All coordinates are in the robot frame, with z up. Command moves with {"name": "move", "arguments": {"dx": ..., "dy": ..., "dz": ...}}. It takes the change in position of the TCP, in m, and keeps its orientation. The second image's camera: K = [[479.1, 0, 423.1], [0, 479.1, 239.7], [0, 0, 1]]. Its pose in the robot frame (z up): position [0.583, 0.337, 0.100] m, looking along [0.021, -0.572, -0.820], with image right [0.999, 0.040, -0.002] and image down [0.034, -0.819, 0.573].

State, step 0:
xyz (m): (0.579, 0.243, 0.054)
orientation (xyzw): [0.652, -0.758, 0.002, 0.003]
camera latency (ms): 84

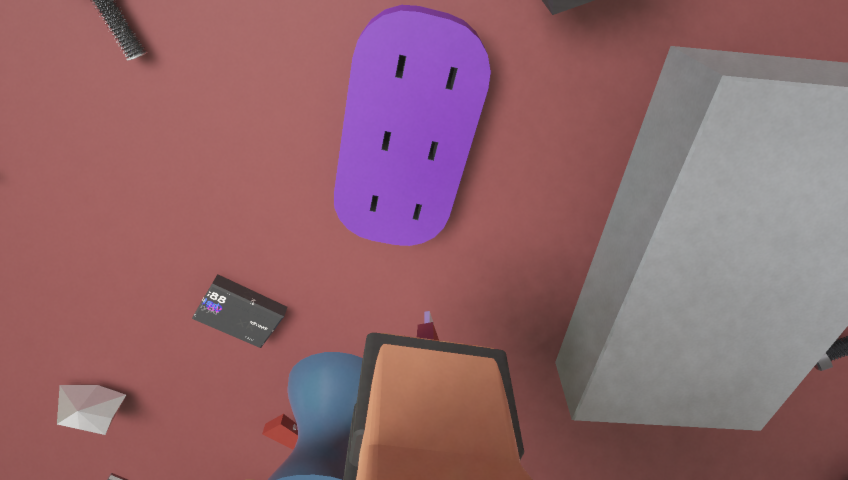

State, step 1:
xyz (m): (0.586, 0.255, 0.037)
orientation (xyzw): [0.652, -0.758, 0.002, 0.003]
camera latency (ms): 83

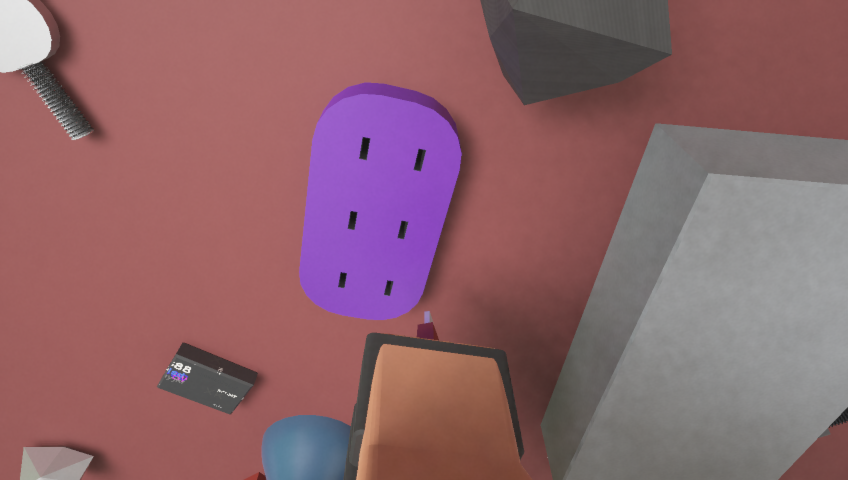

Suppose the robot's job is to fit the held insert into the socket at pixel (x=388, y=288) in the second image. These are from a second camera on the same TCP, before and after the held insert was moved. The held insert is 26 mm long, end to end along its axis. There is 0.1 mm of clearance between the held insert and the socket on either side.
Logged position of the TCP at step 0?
(0.579, 0.243, 0.054)
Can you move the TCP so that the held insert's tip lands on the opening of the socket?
{"name": "move", "arguments": {"dx": -0.010, "dy": 0.001, "dz": -0.009}}
